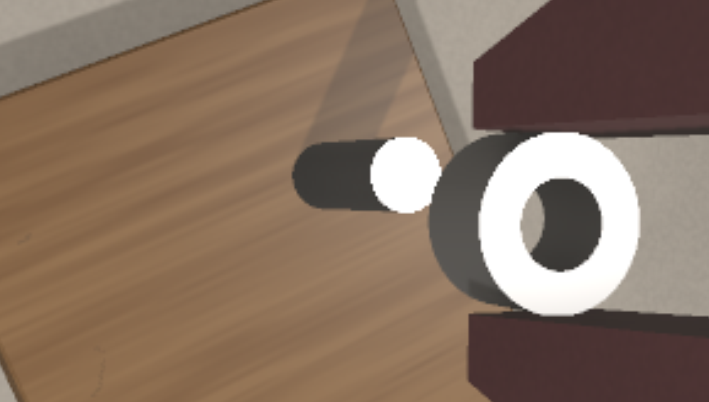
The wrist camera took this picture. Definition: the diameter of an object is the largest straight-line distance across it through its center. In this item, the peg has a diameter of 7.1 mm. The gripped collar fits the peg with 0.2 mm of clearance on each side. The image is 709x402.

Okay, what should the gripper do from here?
Shift the gripped collar 3.9 mm toward the top of the picture and 2.1 mm toward the viewer. Then guide it straight on.

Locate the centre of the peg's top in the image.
(406, 174)

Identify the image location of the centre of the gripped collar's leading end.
(505, 219)

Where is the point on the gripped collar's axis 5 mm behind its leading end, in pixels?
(533, 221)

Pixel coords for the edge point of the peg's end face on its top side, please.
(406, 137)

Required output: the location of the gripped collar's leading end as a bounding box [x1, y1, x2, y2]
[426, 133, 579, 305]

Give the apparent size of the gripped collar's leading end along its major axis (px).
172 px

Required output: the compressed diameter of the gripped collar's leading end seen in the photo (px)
152 px

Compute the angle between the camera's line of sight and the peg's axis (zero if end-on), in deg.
24 degrees

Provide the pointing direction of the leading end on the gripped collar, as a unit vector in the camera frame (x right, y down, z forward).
[-0.51, -0.04, 0.86]

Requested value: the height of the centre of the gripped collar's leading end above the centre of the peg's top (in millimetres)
16.2 mm

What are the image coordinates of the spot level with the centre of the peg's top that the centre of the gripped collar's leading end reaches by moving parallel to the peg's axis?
(426, 215)

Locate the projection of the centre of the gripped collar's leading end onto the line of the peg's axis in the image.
(484, 173)
